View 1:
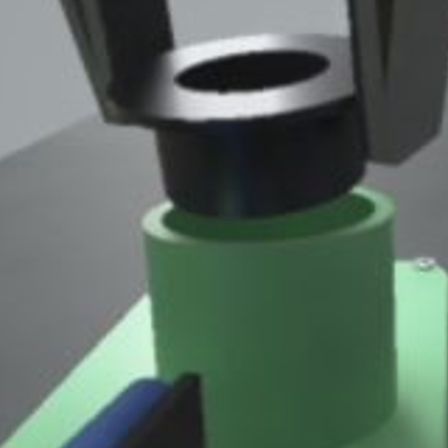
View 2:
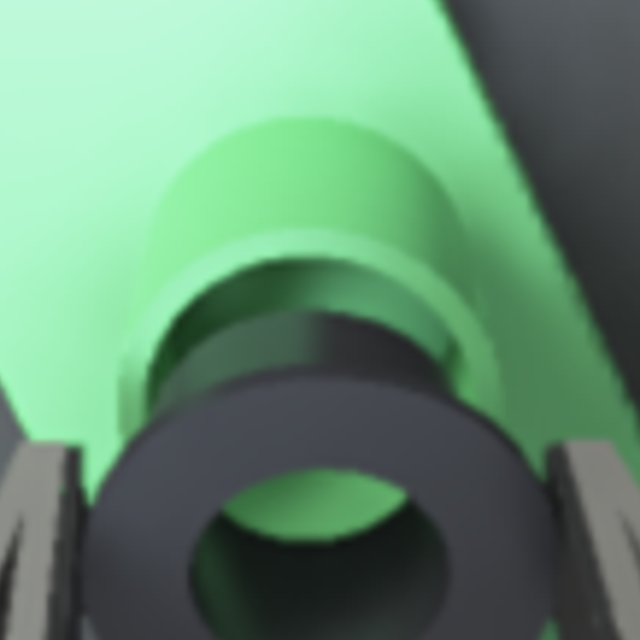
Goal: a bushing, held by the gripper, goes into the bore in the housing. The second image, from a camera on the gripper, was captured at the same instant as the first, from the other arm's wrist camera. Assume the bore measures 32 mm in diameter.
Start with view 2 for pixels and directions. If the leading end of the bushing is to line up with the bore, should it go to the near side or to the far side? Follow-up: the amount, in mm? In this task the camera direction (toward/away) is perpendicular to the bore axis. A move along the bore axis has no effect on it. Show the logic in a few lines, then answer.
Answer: View 2: leading end at (308, 444), bore at (308, 411)
View 1: leading end at (266, 174), bore at (269, 210)
Let g be the gap along the axis, d the offset away from view 2's camera, and s the offset to the right in view 2
s ≈ 0.0 mm
In view 2 it looks 2.9 mm out along the axis: 0.49 g + 0.87 d = 2.9
In view 1 it looks 5.4 mm out along the axis: 0.97 g - 0.2 d - 0.15 s = 5.4
Solving: g = 5.6 mm, d = 0.2 mm
Answer: near side, 0.2 mm
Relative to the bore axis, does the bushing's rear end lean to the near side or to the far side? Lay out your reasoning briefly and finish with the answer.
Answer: If it were straight, the bushing would be seen about 30° from end-on
It's seen about 40° from end-on
Its rear end leans 40 - 30 = 10° to the far side, so its leading end points to the near side
Answer: far side
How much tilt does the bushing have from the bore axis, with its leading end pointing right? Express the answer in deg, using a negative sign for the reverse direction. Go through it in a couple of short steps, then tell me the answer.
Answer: Leading end at (308, 444)
10 mm back along its center line: (315, 522)
If it were straight, that would be at (309, 505)
The difference has a component of 5.6 px right
At about 11.48 px/mm, that's 5.6 / 11.48 = 0.5 mm
Its rear end leans asin(0.5 / 10) = 3° that way, so its leading end points left
Answer: -3
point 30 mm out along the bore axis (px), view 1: (258, 7)
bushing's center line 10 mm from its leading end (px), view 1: (258, 111)
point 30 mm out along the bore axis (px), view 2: (310, 606)
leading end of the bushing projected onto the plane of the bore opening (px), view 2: (308, 413)
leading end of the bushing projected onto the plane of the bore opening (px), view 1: (268, 211)
